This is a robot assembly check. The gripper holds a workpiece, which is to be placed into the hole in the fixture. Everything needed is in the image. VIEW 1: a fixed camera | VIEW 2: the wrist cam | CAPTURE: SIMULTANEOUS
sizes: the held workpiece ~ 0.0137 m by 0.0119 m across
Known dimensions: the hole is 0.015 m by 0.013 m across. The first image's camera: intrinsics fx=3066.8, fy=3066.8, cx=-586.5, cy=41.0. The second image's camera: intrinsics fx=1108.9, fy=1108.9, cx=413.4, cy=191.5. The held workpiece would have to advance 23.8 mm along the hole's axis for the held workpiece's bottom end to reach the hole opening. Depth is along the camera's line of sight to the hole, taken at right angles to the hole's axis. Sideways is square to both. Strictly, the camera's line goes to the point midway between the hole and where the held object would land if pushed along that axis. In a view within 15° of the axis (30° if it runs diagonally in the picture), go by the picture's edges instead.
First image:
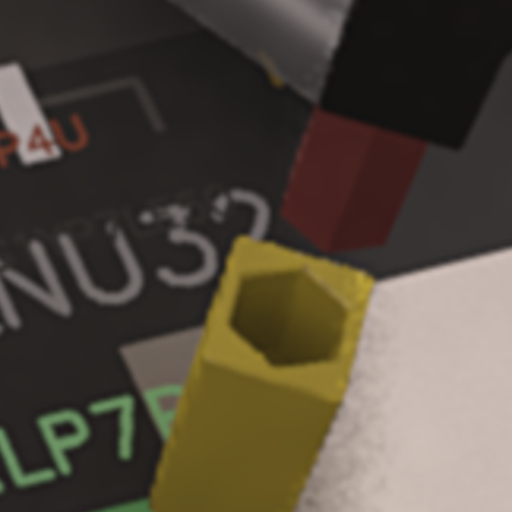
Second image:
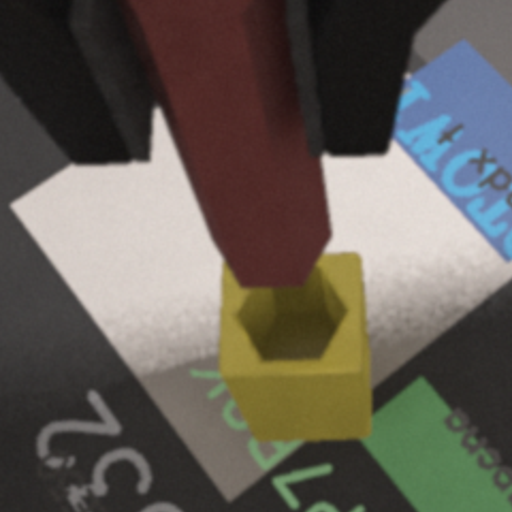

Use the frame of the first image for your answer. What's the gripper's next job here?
It's lined up and straight, so push it straight in.
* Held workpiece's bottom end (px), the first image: (338, 206)
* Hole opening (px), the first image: (290, 316)
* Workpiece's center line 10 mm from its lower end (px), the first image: (358, 155)
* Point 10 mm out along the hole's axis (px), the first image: (307, 270)
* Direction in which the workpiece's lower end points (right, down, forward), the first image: [0.02, 0.60, 0.80]
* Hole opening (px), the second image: (291, 311)
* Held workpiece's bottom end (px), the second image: (272, 238)
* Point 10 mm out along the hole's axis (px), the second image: (284, 285)
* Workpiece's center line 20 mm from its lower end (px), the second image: (250, 157)
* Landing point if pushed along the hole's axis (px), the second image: (291, 308)
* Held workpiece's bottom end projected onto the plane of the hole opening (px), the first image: (294, 317)
